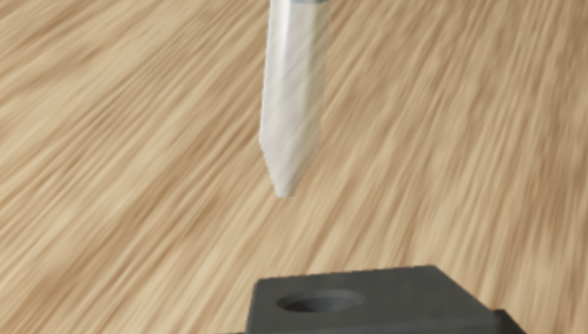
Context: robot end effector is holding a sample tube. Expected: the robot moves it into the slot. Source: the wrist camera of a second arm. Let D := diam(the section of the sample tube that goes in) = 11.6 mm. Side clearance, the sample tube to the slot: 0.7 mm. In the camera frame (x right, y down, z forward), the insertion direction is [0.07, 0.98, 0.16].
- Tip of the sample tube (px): (284, 197)
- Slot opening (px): (320, 300)
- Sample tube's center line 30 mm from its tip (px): (298, 40)
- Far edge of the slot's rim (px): (319, 291)
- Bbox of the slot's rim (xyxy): [283, 290, 358, 310]
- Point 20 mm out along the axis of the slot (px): (312, 184)
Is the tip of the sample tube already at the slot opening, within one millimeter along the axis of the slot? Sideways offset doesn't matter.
No
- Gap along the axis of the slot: 17 mm
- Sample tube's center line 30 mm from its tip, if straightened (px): (272, 35)
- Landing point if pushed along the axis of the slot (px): (291, 282)
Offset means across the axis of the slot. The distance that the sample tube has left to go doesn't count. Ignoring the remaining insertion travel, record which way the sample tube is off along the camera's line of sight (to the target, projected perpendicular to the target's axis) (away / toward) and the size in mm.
Away, 15 mm
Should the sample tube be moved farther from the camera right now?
No
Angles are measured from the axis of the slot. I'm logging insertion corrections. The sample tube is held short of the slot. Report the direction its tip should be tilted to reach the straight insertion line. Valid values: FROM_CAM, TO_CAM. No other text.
FROM_CAM
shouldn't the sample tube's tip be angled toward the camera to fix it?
no
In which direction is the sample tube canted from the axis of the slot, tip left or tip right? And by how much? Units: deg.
Left, 9 degrees
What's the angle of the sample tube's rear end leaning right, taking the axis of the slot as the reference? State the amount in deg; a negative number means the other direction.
9
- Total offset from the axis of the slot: 16 mm
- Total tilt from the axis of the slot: 12 degrees
